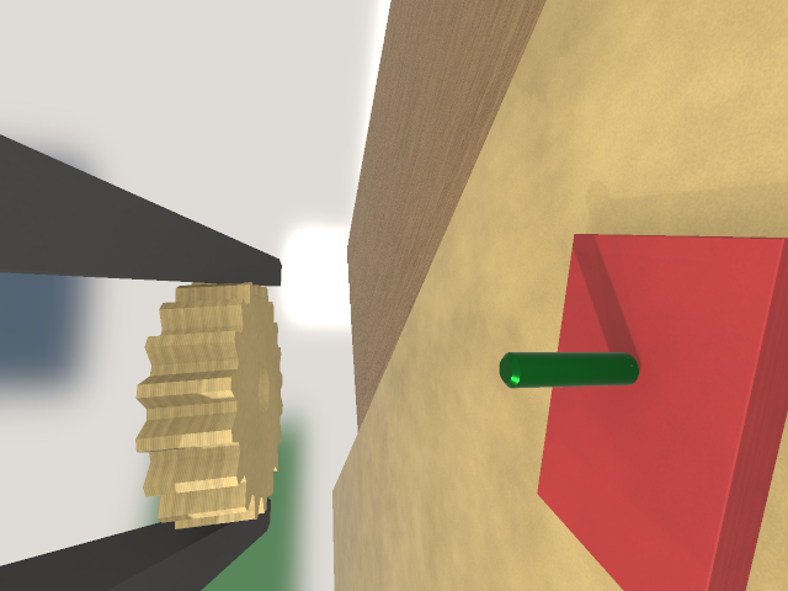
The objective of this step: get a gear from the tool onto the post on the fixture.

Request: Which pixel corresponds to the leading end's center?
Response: (264, 390)

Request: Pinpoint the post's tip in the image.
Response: (505, 370)

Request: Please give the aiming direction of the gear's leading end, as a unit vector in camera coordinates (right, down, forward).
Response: [0.99, -0.05, 0.14]

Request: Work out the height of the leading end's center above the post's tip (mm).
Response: 64 mm

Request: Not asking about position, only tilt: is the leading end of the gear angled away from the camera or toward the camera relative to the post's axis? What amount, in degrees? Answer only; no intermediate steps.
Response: Toward, 8°

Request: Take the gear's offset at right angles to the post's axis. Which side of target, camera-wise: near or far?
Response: Near.

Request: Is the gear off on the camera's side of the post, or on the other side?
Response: the camera's side

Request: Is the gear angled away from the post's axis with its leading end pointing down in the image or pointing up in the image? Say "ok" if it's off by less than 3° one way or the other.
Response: Up

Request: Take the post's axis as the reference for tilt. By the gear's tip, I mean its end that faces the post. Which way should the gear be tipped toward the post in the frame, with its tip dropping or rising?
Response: dropping
